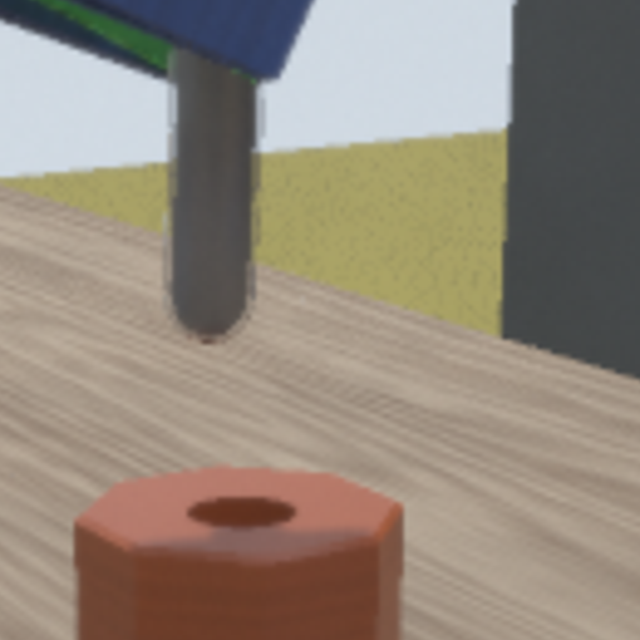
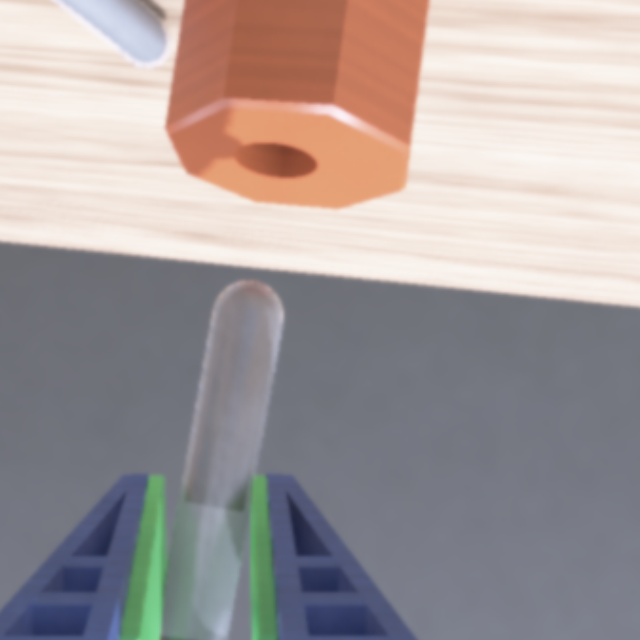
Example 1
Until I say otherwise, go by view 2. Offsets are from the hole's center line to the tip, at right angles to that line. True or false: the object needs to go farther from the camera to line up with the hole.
True

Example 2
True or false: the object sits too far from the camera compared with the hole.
False

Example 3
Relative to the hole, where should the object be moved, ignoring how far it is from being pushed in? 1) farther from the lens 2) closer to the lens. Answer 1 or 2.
1

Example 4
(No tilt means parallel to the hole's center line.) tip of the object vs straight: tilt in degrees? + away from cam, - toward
-2°

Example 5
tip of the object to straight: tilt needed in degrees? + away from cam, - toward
+2°

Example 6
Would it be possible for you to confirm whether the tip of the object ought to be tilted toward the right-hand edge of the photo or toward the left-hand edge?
It ought to be tilted toward the left-hand edge.

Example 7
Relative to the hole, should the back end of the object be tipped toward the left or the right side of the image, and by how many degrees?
Toward the right side, 2 degrees

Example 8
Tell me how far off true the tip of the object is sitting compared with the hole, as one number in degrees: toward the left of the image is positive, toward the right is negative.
-2°
